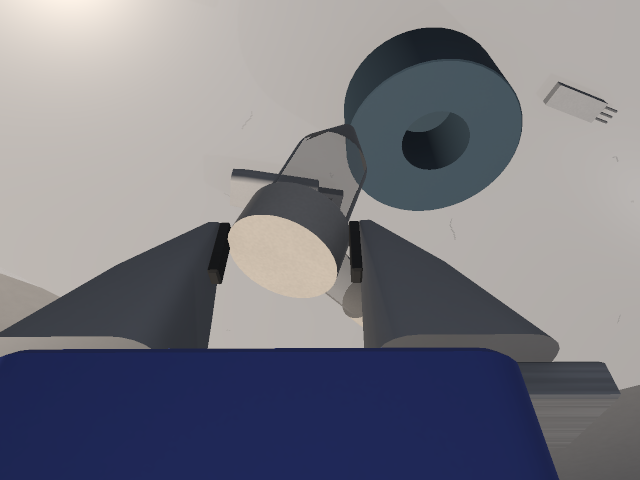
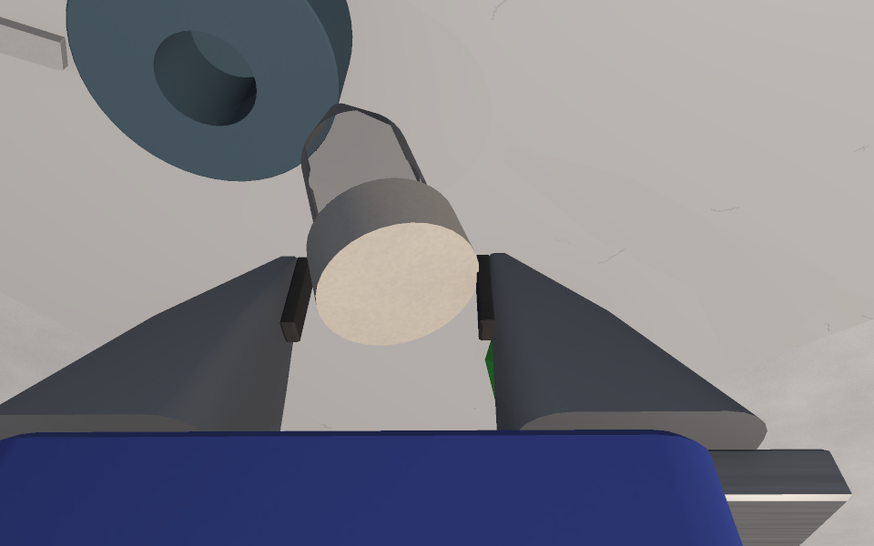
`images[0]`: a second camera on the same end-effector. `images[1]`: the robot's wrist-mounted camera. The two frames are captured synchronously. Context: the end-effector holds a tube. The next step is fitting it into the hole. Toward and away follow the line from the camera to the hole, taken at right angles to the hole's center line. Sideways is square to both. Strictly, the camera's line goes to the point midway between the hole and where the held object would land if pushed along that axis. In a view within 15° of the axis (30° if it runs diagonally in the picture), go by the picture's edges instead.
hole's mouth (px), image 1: (435,142)
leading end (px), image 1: (347,131)
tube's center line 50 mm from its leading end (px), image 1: (297,228)
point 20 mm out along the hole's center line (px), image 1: (447,175)
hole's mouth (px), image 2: (205,81)
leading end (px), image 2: (340,114)
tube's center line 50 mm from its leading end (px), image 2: (385,246)
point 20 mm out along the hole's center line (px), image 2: (177,124)
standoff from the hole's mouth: 0.40 cm
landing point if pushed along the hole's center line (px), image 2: (342,106)
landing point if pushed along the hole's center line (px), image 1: (346,125)
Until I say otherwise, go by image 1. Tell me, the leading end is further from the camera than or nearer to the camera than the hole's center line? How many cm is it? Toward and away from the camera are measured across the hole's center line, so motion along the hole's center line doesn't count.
nearer, 1.53 cm
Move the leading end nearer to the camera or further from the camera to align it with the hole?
further
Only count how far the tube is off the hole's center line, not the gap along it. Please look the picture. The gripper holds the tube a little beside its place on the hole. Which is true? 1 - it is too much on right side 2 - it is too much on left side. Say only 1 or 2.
2
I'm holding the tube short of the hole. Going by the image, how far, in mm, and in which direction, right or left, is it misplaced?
28.4 mm, left
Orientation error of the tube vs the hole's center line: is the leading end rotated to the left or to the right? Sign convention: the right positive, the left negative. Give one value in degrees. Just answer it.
16
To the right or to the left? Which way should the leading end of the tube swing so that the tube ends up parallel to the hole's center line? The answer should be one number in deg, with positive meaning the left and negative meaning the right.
16
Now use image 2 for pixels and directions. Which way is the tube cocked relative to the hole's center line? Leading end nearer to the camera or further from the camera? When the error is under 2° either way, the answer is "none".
further
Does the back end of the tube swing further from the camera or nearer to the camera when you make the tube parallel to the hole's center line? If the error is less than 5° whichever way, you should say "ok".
further
